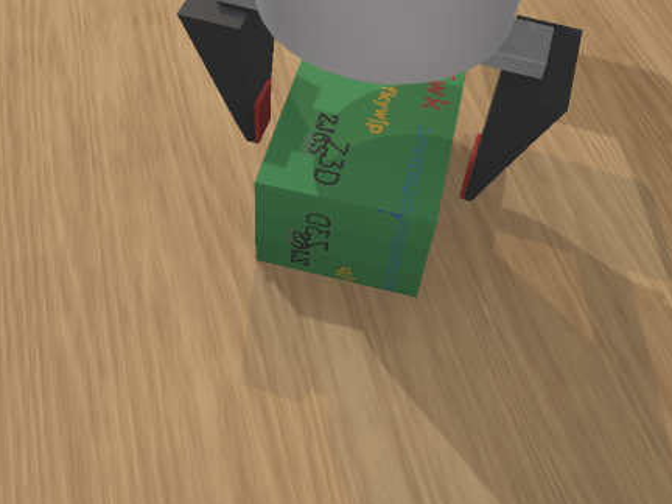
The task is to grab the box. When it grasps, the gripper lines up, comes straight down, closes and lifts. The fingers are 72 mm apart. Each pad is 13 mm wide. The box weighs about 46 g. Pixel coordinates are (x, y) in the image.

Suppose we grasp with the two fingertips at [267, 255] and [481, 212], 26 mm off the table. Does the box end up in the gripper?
No
